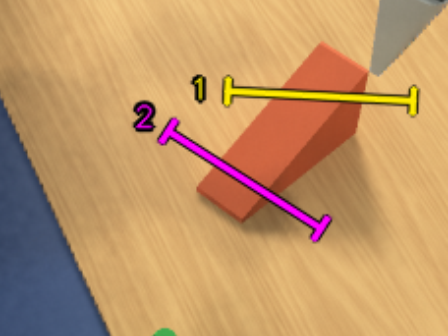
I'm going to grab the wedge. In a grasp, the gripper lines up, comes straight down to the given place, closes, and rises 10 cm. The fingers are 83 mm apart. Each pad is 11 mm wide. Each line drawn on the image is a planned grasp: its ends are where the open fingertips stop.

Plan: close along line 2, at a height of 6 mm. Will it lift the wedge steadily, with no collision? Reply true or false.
true
